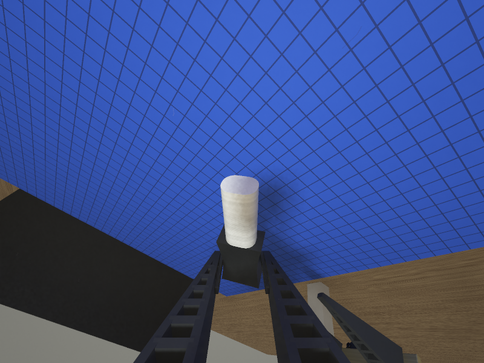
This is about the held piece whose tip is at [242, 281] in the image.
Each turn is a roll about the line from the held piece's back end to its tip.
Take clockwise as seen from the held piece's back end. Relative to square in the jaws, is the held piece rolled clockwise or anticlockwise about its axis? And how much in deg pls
clockwise, 15.2 degrees

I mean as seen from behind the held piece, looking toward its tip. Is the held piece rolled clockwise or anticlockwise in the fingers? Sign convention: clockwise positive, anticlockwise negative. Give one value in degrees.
15.2

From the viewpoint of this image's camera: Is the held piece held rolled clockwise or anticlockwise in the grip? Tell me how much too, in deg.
clockwise, 15.2 degrees
